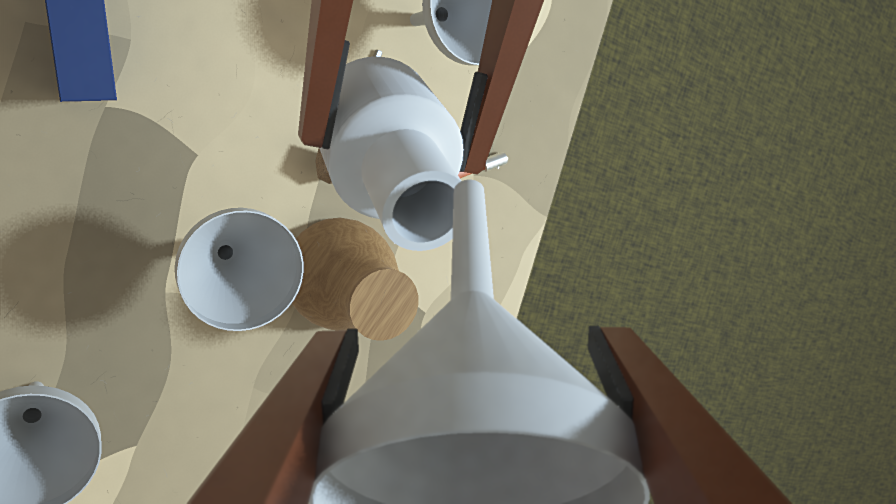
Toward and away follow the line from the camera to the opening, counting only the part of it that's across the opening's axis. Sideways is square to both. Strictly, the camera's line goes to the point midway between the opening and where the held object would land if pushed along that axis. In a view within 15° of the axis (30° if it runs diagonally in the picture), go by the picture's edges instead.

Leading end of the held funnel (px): x=468, y=190
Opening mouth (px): x=427, y=212
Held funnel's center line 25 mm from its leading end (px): x=470, y=262
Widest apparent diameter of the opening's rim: 71 px
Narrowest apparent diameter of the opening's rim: 58 px
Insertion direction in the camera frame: [-0.30, -0.54, 0.78]
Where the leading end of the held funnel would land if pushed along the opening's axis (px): x=462, y=181
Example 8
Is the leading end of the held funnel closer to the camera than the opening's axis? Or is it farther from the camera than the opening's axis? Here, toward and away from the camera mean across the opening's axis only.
Closer
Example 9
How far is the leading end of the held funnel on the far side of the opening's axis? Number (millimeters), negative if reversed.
-2
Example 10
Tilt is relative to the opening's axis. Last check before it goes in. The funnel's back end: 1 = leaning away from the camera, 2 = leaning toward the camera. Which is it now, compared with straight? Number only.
1
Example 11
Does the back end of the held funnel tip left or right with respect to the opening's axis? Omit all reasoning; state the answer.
Left
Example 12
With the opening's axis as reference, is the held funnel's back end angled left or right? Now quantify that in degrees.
22° left
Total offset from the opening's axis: 13 mm
